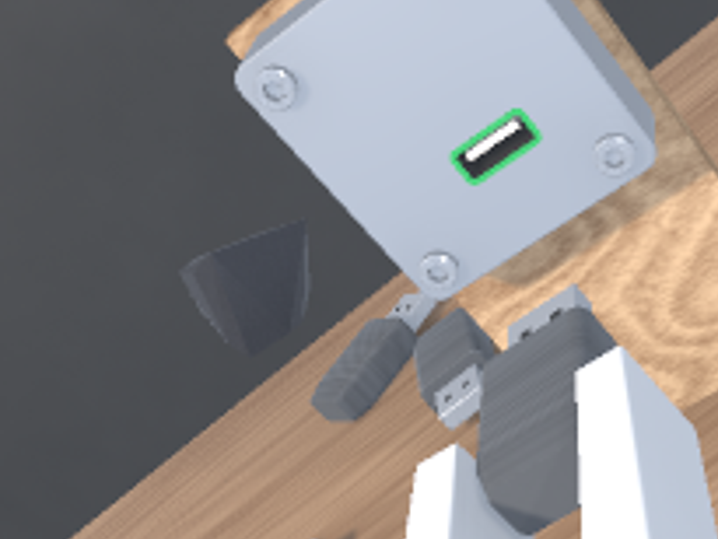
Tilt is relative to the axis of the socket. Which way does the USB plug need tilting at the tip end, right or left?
Right

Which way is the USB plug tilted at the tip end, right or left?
Left

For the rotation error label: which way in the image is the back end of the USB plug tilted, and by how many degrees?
Right, 2°

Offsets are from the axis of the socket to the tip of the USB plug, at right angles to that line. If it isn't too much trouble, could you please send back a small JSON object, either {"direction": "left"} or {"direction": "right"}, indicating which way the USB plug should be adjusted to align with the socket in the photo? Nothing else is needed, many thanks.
{"direction": "left"}

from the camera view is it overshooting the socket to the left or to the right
to the right

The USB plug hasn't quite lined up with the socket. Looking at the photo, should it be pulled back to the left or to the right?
It should be pulled back to the left.

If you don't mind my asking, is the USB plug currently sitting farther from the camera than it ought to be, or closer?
farther

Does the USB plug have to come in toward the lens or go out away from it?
in

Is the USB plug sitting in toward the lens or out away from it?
out

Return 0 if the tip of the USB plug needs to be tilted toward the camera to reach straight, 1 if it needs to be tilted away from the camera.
0

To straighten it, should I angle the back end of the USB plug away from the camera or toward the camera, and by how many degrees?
Away from the camera, 2 degrees
